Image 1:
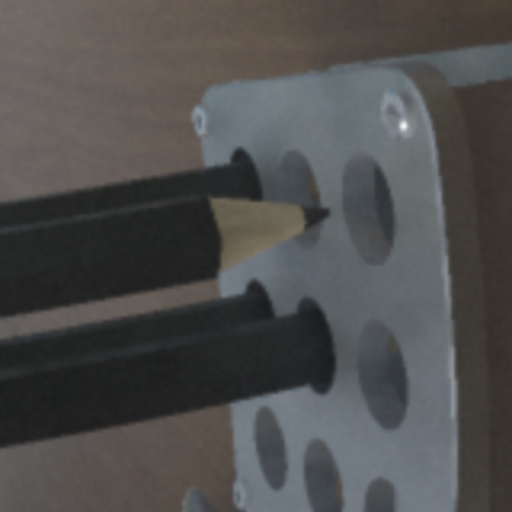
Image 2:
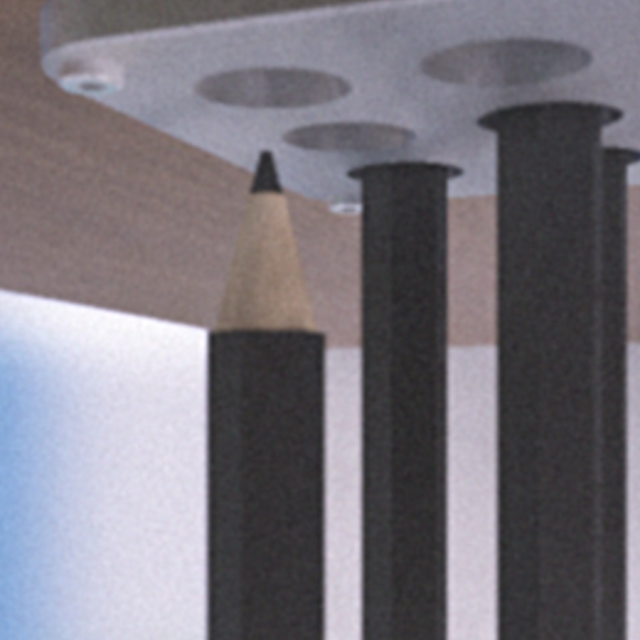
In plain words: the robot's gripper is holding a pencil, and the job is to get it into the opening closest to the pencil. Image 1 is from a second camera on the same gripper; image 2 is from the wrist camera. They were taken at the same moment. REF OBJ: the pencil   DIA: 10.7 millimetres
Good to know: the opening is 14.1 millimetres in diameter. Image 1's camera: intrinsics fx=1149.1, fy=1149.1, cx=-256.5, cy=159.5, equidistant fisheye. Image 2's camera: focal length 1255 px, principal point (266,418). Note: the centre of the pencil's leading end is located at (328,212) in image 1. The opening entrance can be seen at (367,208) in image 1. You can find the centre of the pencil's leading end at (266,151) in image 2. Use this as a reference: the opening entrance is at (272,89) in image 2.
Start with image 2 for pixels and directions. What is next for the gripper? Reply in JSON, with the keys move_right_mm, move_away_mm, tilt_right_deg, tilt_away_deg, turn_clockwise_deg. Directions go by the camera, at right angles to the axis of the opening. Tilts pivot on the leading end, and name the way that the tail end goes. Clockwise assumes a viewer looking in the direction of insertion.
{"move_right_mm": 0.6, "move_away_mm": 0.1, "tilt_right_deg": 0, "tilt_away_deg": 0, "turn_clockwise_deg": 0}
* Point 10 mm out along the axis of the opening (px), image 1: (295,223)
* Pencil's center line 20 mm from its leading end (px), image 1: (175,241)
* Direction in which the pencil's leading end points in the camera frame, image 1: [0.99, -0.16, -0.06]
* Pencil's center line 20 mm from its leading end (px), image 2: (266,376)
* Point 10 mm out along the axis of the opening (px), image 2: (272,201)
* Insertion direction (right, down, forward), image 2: [0.00, -1.00, 0.00]
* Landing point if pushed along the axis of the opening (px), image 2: (266,89)
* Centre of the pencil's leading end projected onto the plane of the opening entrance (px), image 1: (367,204)
